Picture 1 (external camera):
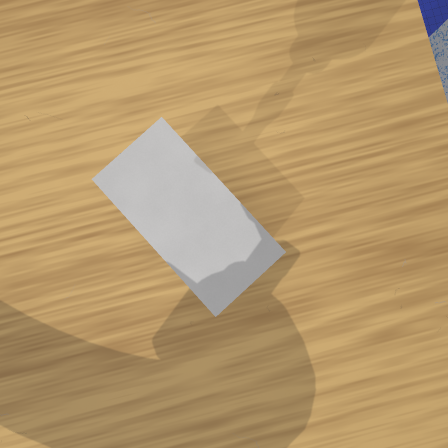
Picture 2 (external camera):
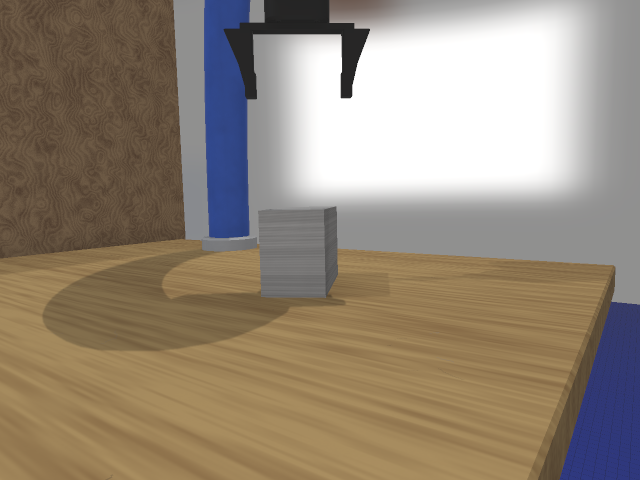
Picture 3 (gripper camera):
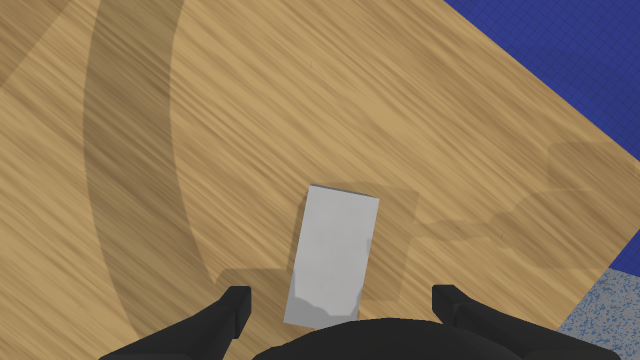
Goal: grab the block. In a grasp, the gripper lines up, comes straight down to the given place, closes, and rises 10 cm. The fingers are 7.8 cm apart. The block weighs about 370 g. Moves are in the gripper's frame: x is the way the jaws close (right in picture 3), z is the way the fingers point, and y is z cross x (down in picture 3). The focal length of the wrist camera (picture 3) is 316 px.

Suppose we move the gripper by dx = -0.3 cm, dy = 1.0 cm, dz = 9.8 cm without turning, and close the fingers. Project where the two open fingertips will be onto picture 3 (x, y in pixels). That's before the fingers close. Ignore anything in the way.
[275, 262] and [380, 262]

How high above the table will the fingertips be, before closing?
7.6 cm

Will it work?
No.

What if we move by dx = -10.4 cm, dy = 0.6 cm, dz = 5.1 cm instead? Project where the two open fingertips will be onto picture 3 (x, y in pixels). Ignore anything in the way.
[93, 277] and [225, 276]

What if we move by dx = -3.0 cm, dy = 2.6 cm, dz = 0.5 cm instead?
[187, 354] and [360, 352]

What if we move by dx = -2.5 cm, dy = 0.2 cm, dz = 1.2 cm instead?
[204, 293] and [369, 292]

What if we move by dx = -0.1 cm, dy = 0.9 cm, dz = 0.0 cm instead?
[248, 321] and [428, 319]

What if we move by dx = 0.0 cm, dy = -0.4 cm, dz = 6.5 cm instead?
[273, 253] and [395, 253]

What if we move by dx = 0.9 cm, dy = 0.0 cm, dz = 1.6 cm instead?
[276, 287] and [437, 285]

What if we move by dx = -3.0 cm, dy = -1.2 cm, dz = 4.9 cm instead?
[218, 248] and [351, 247]

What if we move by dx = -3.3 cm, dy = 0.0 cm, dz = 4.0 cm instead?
[208, 272] and [347, 271]
